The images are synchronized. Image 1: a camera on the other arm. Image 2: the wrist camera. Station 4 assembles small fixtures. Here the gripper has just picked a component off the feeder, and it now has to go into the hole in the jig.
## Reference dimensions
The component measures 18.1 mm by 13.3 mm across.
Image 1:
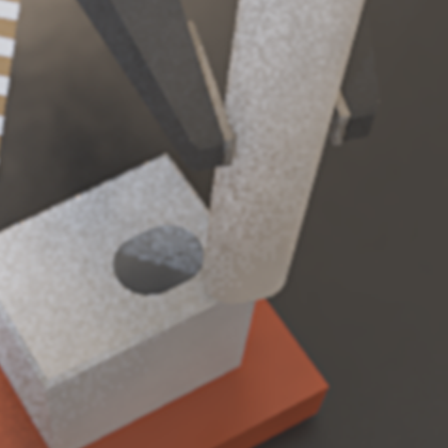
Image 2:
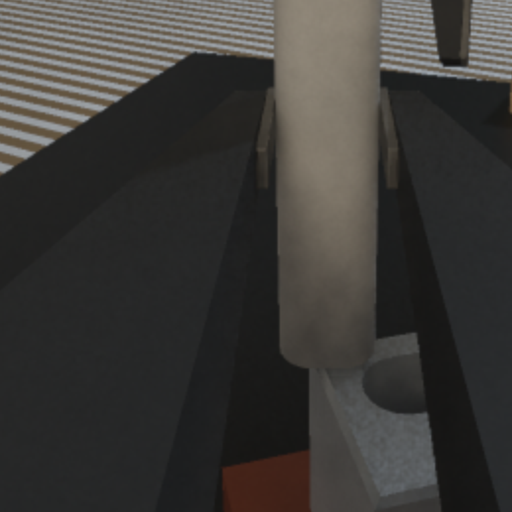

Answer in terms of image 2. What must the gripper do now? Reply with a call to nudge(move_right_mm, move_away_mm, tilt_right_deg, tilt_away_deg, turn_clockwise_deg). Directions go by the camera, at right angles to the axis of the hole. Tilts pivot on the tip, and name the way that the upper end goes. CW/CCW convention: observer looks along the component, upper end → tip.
nudge(17.0, -7.7, 0, 0, -16)
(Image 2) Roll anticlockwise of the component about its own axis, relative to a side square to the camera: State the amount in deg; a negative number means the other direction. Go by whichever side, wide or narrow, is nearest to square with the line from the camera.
0
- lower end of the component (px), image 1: [243, 274]
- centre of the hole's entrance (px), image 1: [158, 259]
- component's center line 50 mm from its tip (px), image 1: [278, 107]
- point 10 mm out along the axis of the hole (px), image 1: [160, 232]
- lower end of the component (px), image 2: [327, 346]
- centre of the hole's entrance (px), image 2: [417, 381]
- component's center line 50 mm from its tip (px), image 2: [327, 101]
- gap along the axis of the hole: 1.2 mm
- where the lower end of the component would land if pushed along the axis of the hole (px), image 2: [327, 351]
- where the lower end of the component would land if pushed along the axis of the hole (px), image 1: [243, 277]
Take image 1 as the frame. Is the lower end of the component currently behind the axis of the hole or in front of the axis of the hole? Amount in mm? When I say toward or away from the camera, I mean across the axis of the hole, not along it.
in front, 1.9 mm
